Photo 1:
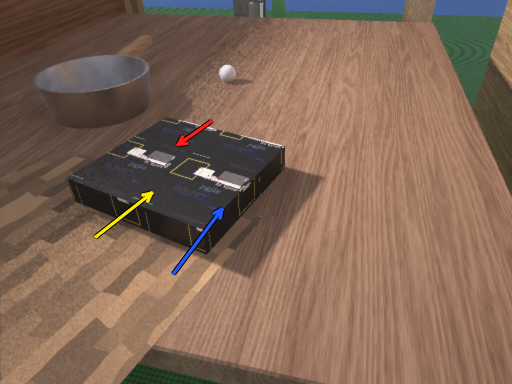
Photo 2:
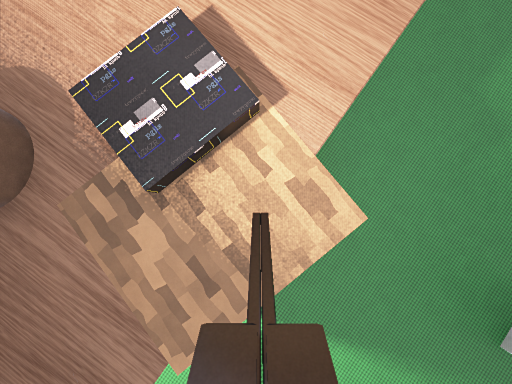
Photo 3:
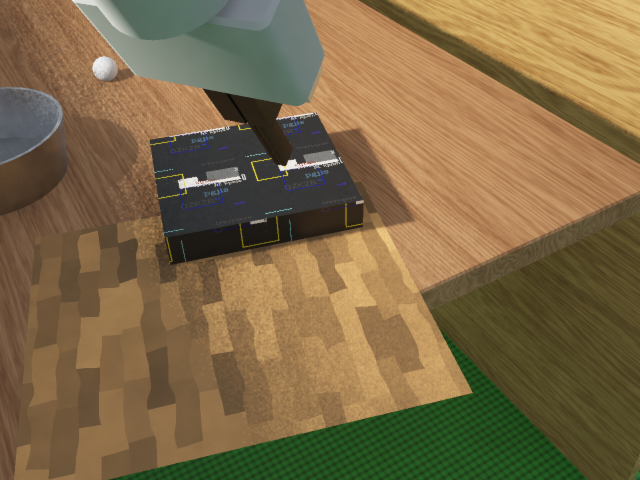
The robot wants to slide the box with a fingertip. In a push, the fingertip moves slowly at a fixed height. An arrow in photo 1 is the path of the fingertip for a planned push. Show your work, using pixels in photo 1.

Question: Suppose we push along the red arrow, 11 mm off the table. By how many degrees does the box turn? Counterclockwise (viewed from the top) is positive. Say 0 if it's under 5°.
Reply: Center of mass: [182, 172]
Path: [210, 121] to [178, 144]
Looking along the push, its line passes 51 mm right of the center of mass.
Pushing on the right turns it counterclockwise.
Answer: 14
